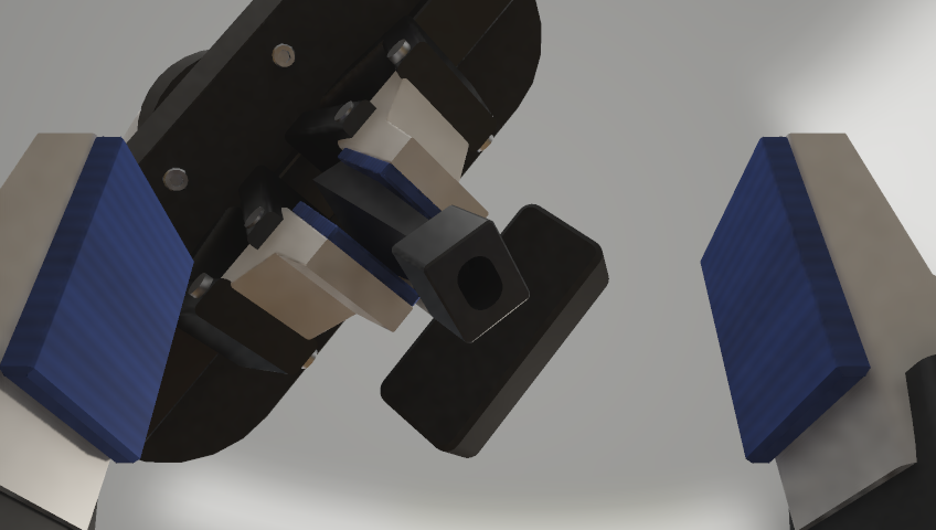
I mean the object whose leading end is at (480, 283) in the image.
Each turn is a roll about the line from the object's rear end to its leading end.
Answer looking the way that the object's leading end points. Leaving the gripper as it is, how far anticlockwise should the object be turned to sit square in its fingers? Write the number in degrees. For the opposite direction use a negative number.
-17

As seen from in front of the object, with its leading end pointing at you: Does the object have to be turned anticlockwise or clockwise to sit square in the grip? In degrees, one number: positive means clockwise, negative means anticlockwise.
-17
